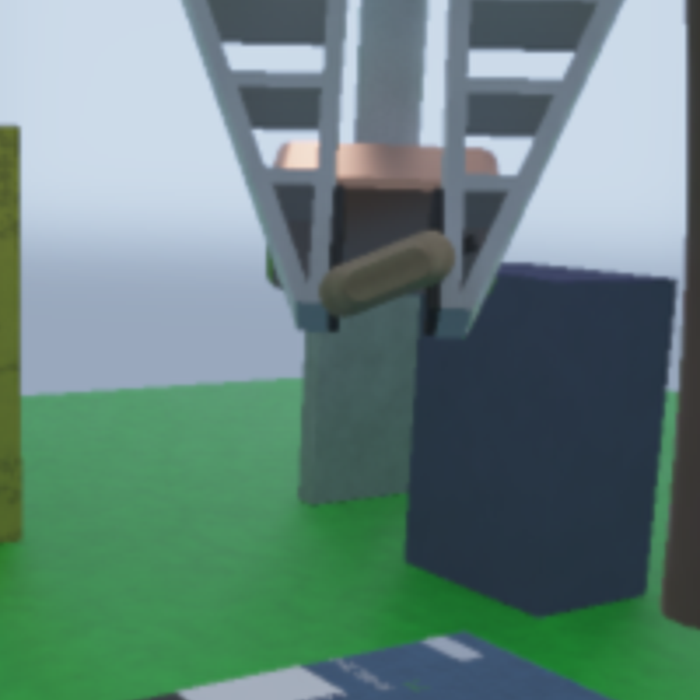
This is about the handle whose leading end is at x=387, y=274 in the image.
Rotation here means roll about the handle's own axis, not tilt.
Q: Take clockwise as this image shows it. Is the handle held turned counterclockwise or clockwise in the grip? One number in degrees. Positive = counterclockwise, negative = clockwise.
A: 24
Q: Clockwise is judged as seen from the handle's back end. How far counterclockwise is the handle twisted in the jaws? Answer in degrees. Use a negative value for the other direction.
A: -24
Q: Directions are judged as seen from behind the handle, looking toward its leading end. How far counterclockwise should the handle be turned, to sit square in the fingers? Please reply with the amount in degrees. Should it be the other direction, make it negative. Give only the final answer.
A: 24
